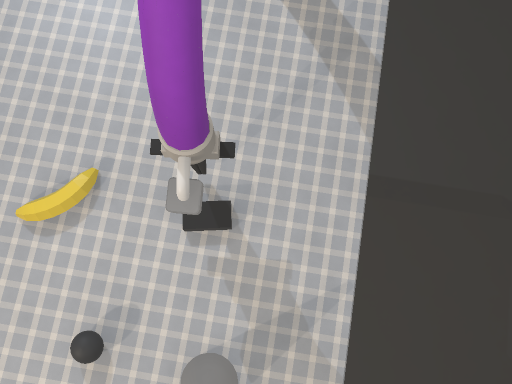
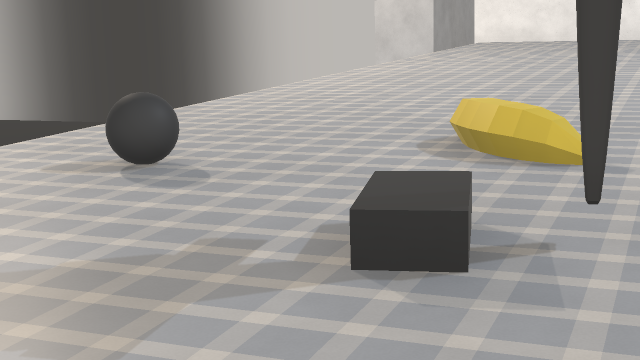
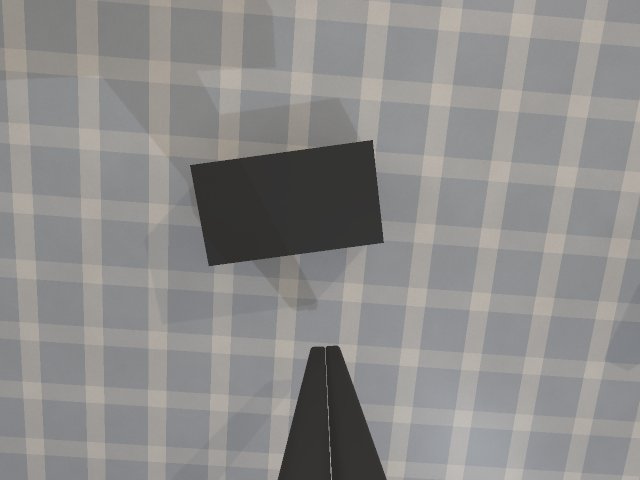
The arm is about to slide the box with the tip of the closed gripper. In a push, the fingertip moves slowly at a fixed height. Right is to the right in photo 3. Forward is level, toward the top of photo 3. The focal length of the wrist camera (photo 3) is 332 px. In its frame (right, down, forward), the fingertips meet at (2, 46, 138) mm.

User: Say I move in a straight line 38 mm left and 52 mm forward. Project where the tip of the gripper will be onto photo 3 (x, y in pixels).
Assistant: (229, 226)

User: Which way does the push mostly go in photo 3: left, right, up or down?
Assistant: up

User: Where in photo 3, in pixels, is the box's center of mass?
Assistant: (290, 203)

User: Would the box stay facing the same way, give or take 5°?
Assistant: No

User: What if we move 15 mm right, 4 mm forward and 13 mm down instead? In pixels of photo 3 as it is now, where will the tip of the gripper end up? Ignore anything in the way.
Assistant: (358, 327)
